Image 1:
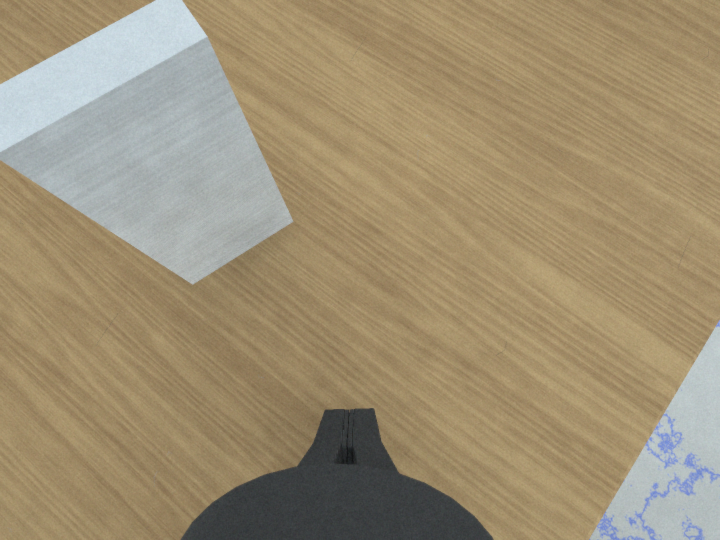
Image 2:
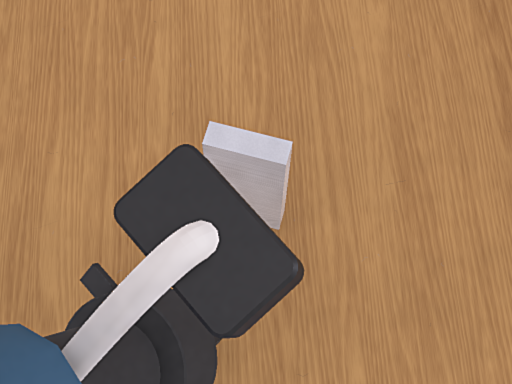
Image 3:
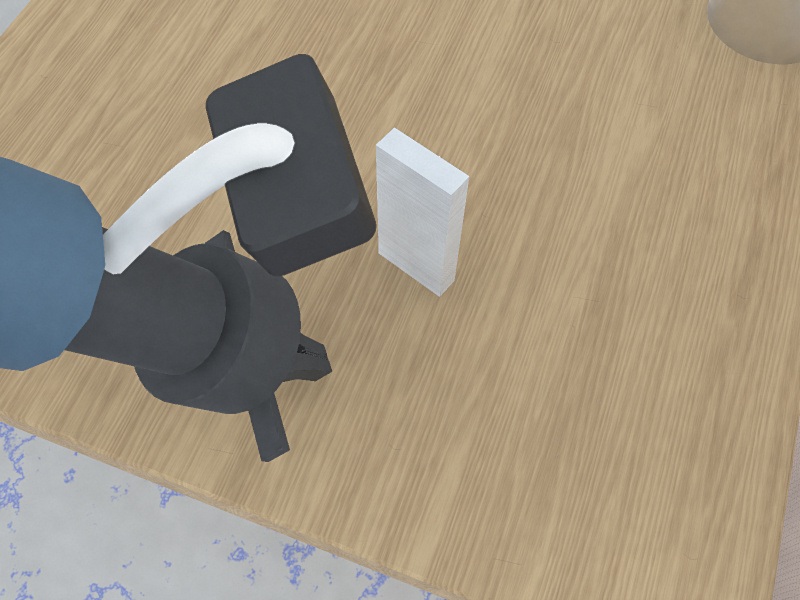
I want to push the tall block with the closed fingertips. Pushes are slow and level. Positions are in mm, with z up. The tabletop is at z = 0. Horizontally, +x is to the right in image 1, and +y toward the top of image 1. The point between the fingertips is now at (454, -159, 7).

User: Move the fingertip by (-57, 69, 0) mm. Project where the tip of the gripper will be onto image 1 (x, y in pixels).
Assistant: (201, 234)

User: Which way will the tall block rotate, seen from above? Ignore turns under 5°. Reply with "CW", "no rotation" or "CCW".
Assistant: CW
